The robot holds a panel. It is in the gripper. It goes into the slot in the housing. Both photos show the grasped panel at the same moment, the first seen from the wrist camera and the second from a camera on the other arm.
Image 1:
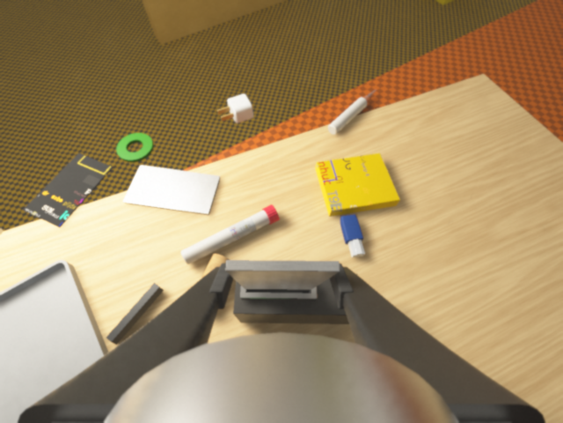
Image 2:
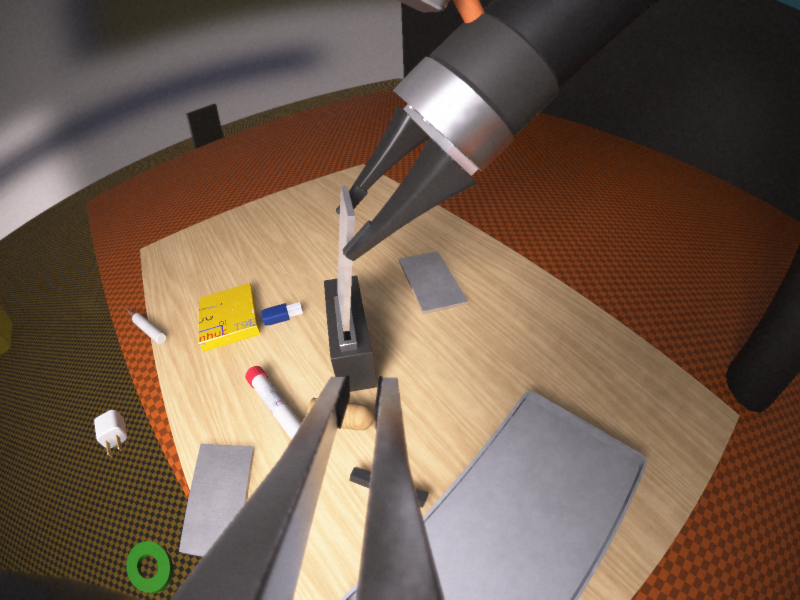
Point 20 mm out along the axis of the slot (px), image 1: (278, 282)
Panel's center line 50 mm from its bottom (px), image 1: (280, 277)
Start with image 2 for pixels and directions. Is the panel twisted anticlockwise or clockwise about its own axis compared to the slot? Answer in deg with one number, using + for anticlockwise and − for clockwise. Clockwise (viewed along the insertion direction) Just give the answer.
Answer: 1
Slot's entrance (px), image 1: (278, 289)
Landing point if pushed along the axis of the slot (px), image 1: (278, 289)
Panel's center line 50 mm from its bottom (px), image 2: (344, 256)
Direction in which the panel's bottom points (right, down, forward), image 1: [-0.03, 0.33, 0.94]
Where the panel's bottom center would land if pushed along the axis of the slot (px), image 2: (344, 318)
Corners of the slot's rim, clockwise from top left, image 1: (246, 285), (311, 286), (311, 293), (245, 292)
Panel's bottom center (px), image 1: (278, 286)
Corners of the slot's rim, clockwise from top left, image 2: (338, 298), (345, 297), (351, 339), (344, 340)
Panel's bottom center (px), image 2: (342, 310)
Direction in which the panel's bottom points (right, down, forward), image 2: [-0.12, 0.78, 0.62]
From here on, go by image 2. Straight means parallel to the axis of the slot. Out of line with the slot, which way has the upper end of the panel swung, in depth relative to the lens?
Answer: Away from the lens
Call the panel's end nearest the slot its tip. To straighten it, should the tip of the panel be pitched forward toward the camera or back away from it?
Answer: The tip should be pitched back away from the camera.
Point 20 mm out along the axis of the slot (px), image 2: (341, 299)
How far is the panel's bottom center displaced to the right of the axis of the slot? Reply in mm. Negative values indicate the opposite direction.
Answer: -0.2
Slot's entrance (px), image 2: (344, 318)
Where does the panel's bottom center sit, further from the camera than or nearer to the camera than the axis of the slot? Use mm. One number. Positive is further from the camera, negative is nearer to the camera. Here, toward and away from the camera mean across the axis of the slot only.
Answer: 0.0
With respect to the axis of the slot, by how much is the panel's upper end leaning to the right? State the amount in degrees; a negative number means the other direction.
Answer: 9
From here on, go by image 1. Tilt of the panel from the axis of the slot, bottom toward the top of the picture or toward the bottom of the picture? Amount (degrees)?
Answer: Up, 9 deg
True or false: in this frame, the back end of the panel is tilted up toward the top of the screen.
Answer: False
